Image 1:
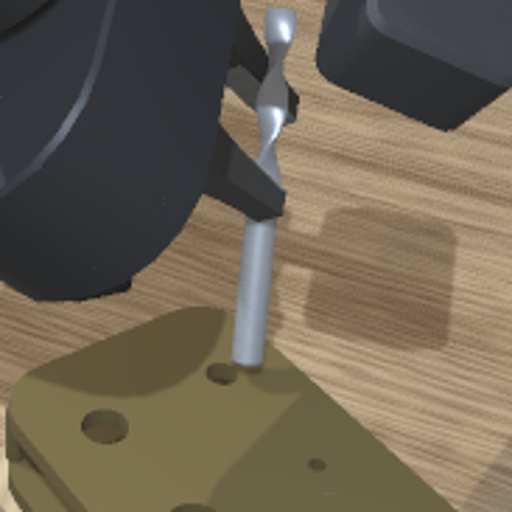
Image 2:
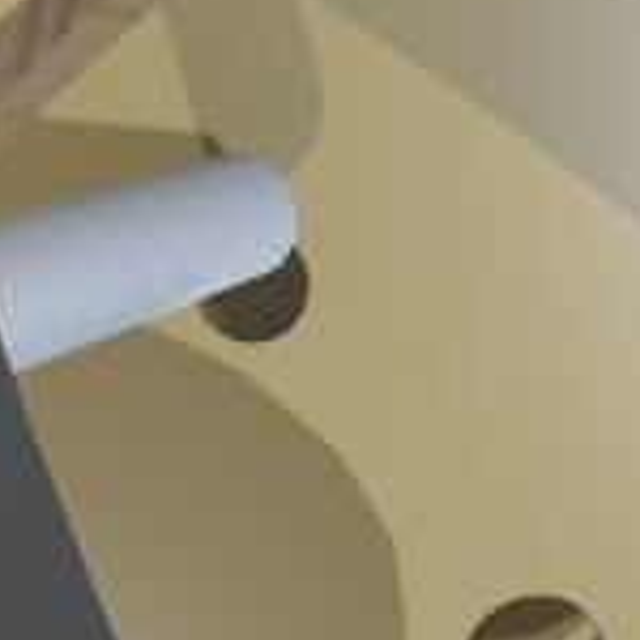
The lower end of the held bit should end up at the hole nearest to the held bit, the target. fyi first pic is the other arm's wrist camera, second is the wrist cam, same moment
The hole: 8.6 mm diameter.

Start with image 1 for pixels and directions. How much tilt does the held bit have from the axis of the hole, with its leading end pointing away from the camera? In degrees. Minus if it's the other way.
-29
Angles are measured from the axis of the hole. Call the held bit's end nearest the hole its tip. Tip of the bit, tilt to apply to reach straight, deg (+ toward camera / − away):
-29°
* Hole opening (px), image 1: (222, 373)
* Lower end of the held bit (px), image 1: (246, 363)
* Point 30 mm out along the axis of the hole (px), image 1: (234, 285)
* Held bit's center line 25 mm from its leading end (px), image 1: (256, 269)
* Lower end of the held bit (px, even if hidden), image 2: (249, 212)
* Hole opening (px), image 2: (250, 284)
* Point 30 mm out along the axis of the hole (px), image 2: (240, 415)
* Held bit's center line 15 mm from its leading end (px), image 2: (128, 253)
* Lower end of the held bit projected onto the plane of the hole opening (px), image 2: (250, 201)
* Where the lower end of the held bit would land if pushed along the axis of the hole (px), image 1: (244, 376)
